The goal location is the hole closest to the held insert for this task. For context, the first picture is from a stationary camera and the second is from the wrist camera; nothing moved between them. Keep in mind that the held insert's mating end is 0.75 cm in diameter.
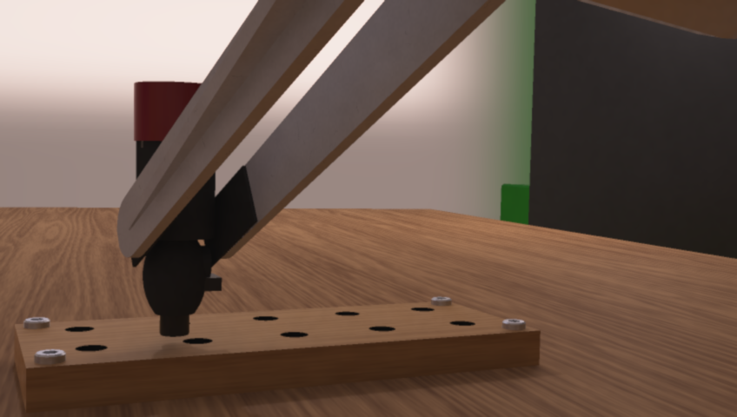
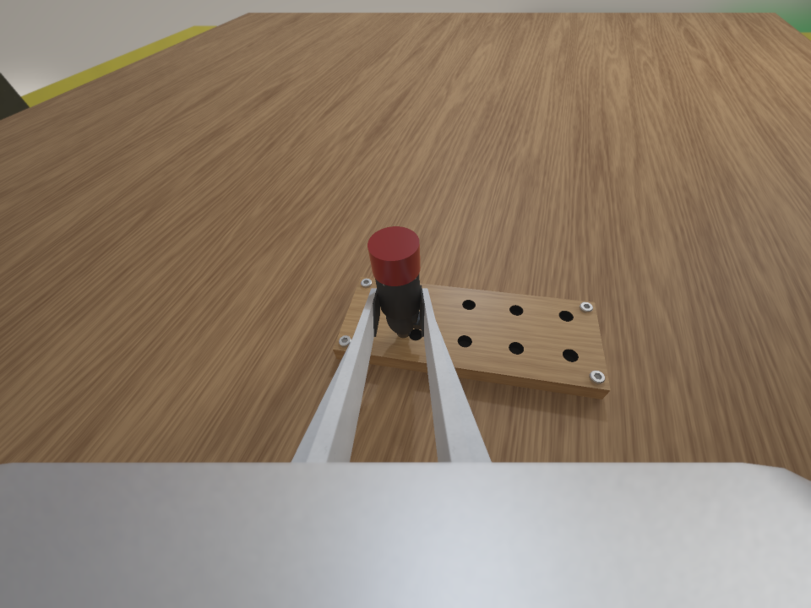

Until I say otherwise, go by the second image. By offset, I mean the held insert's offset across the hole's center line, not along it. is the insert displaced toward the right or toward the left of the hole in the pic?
toward the left
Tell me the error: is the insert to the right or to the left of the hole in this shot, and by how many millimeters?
To the left, 6.5 millimeters
